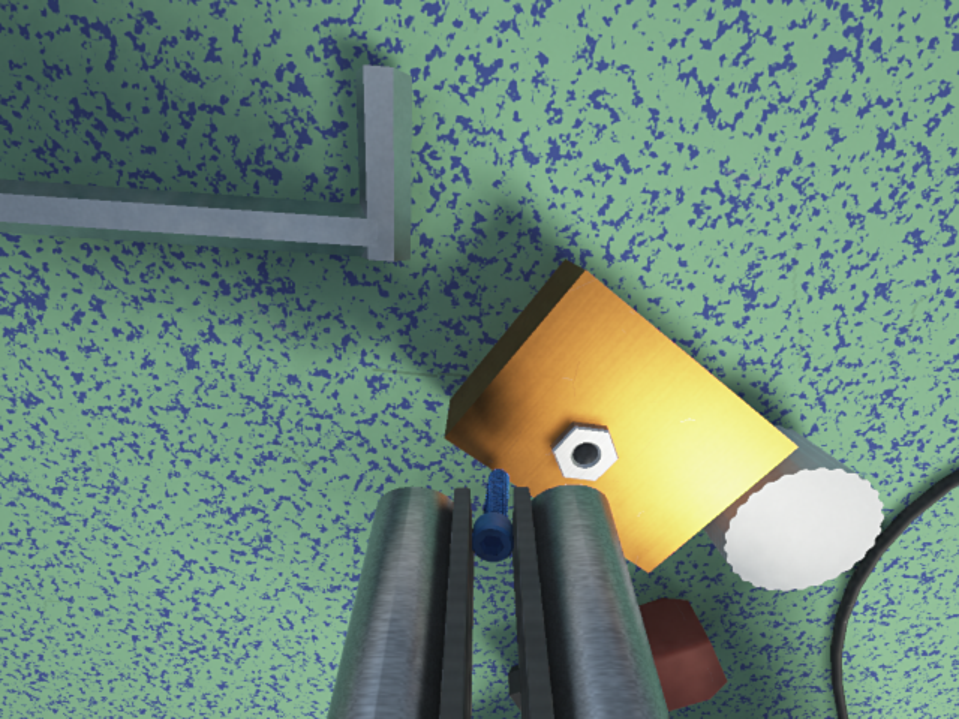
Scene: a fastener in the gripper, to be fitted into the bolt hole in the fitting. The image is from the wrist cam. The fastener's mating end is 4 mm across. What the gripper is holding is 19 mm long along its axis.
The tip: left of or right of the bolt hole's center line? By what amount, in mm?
16.7 mm left
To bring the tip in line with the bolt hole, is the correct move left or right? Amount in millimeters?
16.7 mm right
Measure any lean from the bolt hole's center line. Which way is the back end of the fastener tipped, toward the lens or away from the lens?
Toward the lens
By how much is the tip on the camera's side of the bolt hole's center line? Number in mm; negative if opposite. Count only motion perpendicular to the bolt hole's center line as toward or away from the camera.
-0.4
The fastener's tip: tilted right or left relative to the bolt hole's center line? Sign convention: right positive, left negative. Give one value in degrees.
+3.7
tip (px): (498, 478)
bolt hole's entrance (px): (586, 455)
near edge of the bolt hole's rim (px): (583, 444)
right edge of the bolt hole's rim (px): (598, 452)
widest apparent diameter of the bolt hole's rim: 26 px
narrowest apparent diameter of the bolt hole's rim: 22 px
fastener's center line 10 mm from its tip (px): (495, 508)
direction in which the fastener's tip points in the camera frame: [0.10, -0.22, 0.97]
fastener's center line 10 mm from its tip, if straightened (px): (501, 515)
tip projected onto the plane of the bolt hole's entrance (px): (498, 476)
